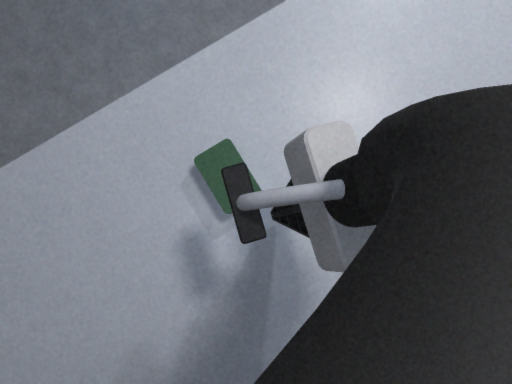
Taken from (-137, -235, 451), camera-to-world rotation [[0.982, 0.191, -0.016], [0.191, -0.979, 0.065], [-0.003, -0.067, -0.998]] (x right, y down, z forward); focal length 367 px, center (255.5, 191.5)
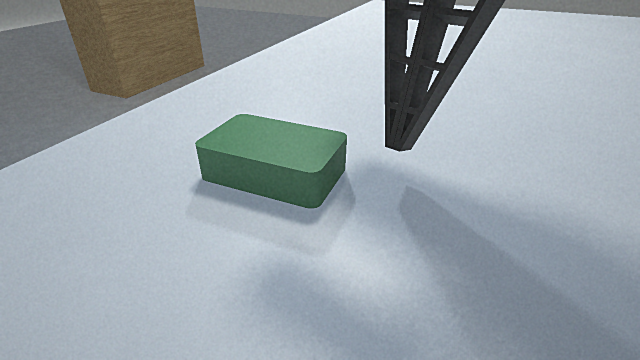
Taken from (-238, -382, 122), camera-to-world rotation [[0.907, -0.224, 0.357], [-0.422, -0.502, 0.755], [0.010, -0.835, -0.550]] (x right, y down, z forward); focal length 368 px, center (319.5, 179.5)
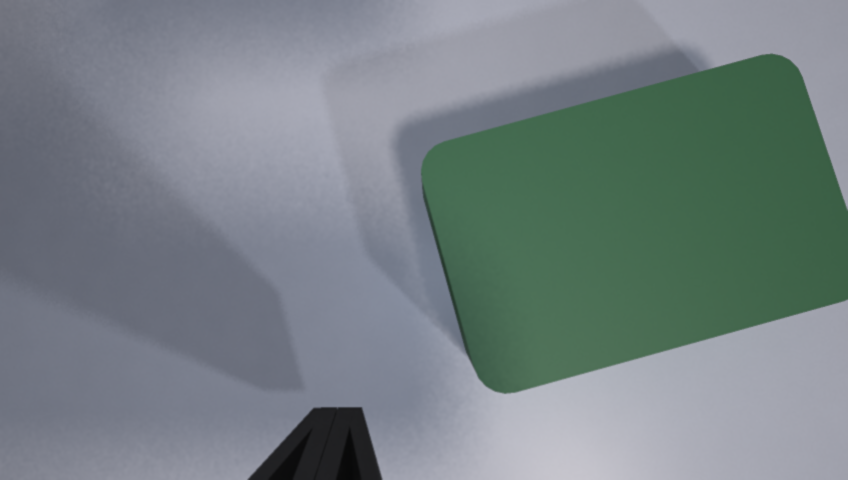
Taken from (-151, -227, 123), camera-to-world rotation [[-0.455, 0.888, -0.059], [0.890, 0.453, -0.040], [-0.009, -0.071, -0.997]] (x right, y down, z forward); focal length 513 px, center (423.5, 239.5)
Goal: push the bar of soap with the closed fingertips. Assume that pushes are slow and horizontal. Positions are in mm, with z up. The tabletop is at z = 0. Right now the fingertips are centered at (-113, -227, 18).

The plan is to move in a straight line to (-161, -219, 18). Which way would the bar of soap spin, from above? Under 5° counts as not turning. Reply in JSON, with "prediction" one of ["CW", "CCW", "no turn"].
{"prediction": "CW"}
